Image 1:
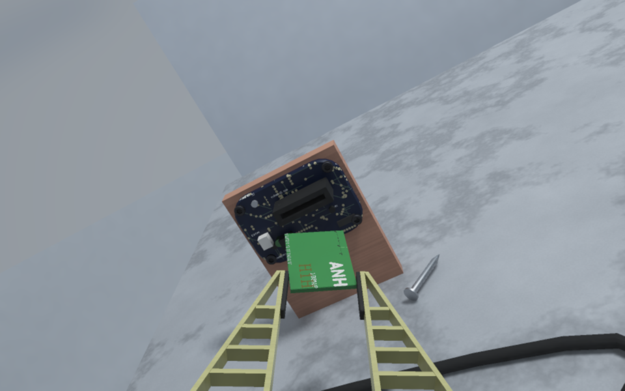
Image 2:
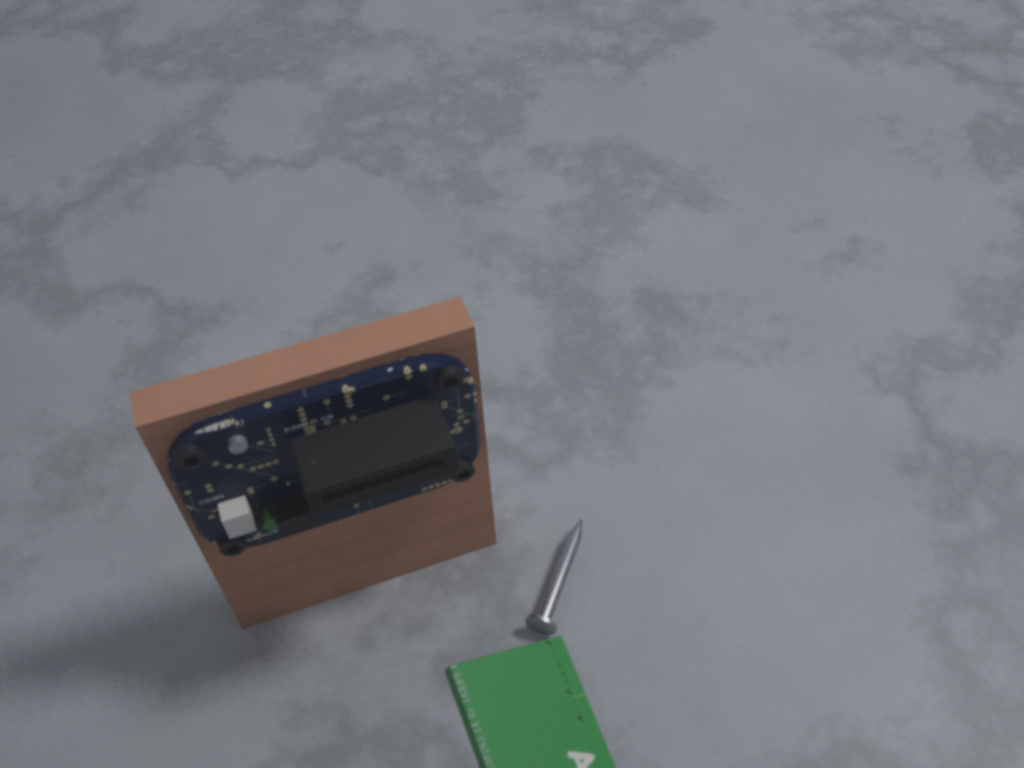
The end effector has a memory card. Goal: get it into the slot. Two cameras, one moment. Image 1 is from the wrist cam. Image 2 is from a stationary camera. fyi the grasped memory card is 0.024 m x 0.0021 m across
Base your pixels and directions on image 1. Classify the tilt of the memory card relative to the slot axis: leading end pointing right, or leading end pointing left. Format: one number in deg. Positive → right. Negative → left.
-9

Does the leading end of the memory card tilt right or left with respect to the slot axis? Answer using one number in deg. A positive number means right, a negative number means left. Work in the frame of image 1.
-9

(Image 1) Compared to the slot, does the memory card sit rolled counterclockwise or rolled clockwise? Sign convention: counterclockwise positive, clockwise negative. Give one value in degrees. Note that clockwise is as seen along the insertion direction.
-29

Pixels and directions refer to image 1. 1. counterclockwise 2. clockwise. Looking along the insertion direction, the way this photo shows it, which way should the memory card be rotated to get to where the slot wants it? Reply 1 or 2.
1

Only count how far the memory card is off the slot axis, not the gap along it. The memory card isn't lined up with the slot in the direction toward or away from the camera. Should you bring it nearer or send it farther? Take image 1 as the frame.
Farther

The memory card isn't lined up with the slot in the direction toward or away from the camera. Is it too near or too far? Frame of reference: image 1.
Too near

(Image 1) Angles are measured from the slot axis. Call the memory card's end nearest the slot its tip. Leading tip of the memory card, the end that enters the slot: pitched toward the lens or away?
Toward the lens

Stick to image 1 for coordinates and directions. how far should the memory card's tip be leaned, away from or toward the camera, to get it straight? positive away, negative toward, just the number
+11°

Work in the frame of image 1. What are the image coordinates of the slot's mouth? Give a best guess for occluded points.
(302, 207)

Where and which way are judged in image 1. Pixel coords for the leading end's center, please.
(314, 233)

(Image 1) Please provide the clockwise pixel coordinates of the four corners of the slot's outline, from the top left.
(279, 215), (323, 194), (325, 198), (282, 219)

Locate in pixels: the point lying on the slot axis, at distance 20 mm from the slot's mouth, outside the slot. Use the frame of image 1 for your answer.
(300, 224)

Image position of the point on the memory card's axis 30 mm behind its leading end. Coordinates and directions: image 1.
(323, 285)

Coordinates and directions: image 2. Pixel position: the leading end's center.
(504, 651)

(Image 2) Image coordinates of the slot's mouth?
(384, 481)

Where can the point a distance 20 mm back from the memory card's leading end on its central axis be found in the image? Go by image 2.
(549, 766)

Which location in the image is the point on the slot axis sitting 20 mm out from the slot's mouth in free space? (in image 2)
(413, 565)

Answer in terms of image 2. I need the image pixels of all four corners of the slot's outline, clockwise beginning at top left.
(322, 497), (443, 459), (444, 466), (324, 505)

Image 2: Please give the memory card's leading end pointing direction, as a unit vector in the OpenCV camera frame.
[-0.37, -0.84, 0.39]

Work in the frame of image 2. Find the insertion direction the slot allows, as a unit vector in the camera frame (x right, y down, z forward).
[-0.34, -0.72, 0.60]

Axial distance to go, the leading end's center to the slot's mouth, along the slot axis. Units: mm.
44 mm

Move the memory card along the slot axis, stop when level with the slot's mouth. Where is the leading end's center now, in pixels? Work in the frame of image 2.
(429, 457)

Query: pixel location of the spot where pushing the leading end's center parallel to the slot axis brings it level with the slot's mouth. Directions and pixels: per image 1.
(316, 193)

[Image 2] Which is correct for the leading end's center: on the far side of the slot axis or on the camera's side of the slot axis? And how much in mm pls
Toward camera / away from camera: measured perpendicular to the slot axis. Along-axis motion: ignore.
camera's side, 3 mm

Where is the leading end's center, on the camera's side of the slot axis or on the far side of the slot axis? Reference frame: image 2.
camera's side
